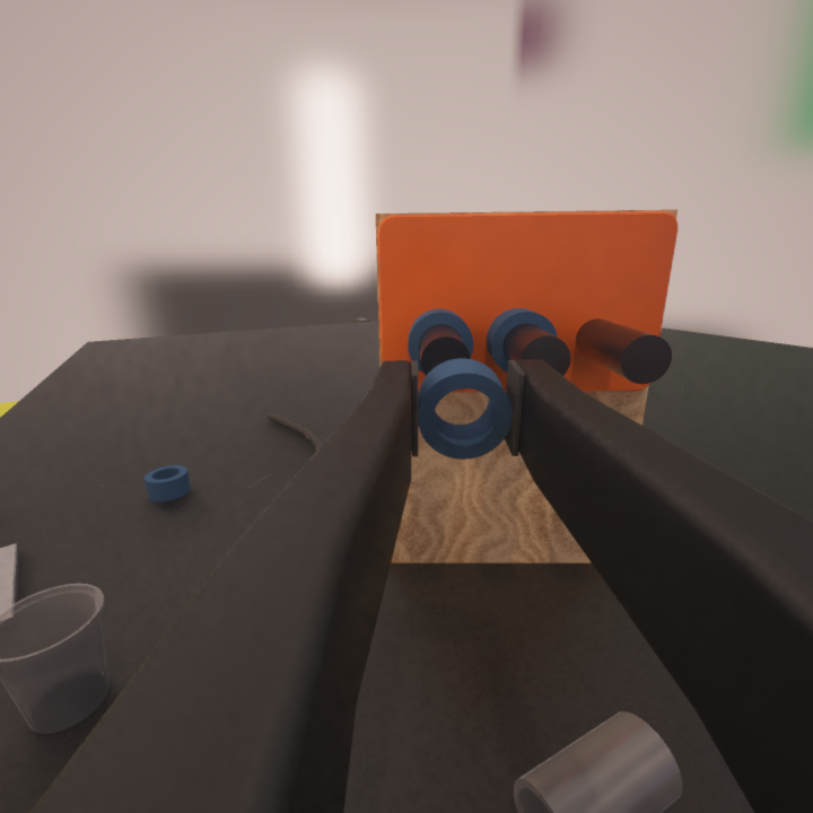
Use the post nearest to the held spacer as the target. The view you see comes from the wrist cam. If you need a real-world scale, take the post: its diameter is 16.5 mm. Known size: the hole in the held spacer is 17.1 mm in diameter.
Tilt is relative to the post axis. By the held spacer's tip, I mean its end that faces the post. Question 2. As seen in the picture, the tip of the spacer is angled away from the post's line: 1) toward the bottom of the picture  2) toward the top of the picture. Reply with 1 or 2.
2
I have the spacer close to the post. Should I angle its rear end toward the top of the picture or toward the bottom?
Top
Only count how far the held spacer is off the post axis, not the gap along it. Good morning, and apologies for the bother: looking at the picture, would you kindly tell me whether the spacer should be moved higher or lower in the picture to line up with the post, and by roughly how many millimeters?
Higher, by 8.3 mm
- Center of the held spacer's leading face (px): [460, 399]
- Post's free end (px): [445, 361]
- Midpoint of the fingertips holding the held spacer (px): [461, 399]
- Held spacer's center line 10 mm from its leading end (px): [463, 412]
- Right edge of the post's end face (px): [470, 361]
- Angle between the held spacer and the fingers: 1.5°
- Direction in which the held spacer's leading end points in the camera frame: [0.03, -0.38, 0.93]
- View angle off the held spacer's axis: 21.9°
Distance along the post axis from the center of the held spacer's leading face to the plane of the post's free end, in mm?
Hard to tell from nearly end-on: about 7 to 23 mm. A side view would settle it.
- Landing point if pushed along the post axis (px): [455, 385]
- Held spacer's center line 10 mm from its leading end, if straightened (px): [464, 409]
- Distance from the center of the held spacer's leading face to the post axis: 9.1 mm
